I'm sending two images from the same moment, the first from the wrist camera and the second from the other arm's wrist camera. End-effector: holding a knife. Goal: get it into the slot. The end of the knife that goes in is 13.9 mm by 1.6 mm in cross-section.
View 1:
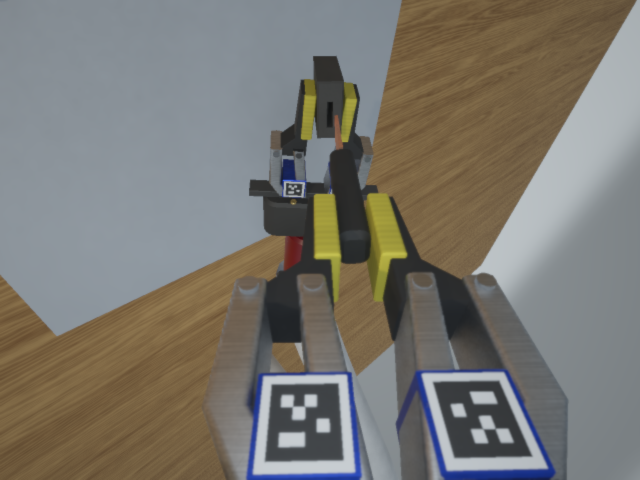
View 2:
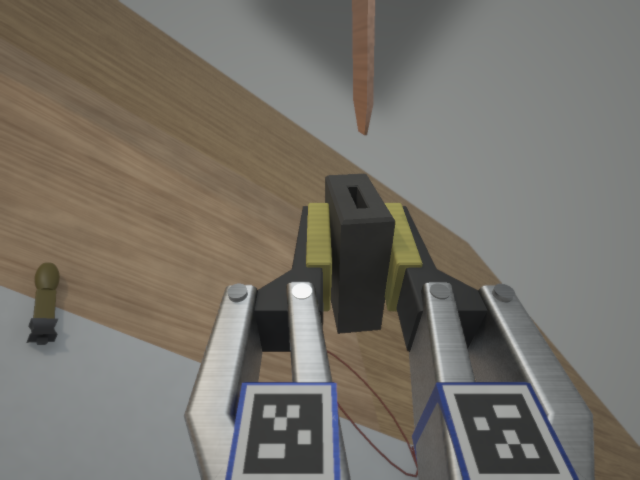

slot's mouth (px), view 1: (329, 115)
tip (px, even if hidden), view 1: (335, 122)
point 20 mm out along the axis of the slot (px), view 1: (333, 132)
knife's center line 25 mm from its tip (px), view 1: (338, 142)
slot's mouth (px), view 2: (357, 196)
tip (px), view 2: (362, 133)
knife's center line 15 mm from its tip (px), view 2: (362, 73)
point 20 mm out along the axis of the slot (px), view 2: (361, 127)
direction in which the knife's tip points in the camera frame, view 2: [0.06, 0.87, 0.48]
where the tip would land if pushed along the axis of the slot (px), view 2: (358, 190)
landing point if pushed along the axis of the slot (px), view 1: (332, 108)
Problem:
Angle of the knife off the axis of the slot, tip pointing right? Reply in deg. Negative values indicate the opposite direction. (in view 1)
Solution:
1
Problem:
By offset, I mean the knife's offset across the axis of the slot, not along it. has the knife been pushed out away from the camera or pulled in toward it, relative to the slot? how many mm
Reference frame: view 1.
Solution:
pulled in toward the camera, 3.6 mm
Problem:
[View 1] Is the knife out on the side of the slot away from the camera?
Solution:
No
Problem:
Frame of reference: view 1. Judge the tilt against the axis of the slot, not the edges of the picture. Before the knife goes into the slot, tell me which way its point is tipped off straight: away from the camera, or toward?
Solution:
Away
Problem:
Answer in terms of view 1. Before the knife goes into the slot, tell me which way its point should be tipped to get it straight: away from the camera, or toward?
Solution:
Toward
